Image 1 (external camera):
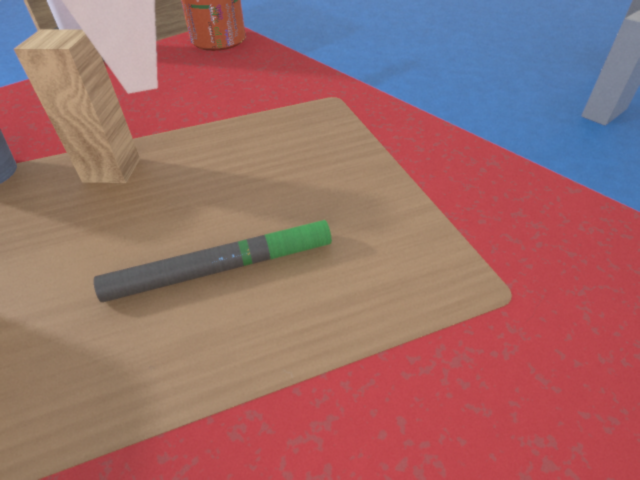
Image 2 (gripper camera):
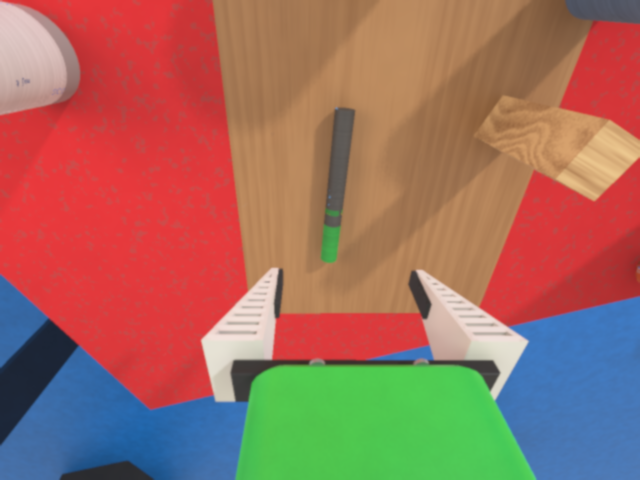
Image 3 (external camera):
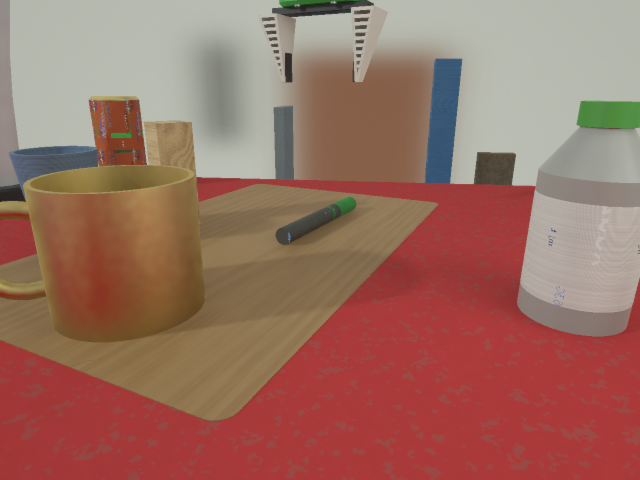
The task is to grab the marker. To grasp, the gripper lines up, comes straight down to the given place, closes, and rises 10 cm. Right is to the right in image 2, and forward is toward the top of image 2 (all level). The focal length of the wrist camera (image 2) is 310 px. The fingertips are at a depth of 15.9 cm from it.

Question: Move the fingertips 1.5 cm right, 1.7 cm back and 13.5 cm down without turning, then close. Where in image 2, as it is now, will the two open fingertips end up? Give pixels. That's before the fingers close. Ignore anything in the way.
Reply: (311, 198) and (382, 200)

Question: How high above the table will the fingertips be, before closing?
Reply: 0.4 cm

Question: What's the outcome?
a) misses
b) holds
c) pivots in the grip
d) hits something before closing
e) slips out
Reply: b

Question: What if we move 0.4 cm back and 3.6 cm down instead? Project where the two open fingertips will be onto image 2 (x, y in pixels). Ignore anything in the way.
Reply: (288, 244) and (392, 246)

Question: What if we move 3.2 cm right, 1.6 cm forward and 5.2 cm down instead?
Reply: (339, 202) and (440, 204)

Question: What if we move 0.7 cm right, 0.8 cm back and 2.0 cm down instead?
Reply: (298, 265) and (408, 266)

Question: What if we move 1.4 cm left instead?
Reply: (256, 276) and (383, 277)
